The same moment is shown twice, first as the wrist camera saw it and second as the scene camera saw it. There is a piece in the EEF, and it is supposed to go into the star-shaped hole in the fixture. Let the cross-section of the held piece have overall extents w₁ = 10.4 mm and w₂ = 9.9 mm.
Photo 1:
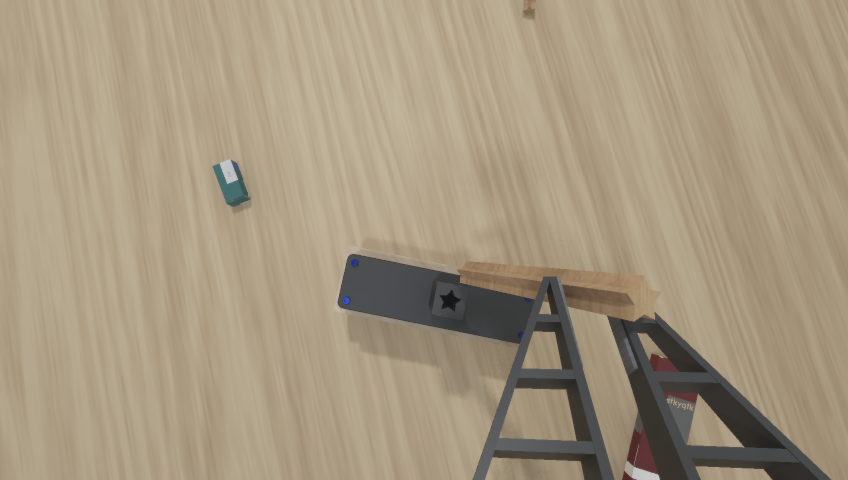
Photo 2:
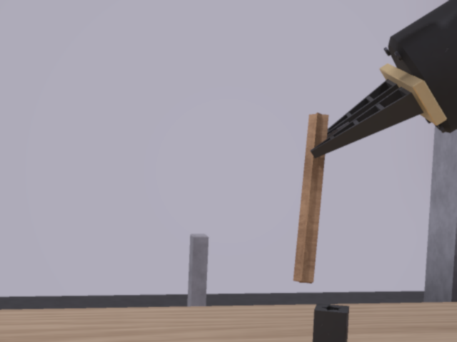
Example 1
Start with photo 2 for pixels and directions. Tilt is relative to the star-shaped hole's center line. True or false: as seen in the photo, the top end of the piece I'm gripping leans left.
False

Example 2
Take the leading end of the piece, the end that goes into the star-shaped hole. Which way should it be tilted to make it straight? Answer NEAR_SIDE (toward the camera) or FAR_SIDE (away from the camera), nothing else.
FAR_SIDE

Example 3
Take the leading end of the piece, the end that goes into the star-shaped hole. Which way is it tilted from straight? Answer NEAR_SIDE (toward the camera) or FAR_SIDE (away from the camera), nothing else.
NEAR_SIDE

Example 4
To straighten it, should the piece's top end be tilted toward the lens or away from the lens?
Toward the lens, 18.6 degrees.

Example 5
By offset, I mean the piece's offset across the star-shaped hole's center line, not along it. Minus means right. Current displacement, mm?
14.4 mm

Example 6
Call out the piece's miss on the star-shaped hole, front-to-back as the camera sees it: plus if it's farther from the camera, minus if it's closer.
+5.0 mm

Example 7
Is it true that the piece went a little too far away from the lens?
Yes

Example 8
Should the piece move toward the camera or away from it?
toward
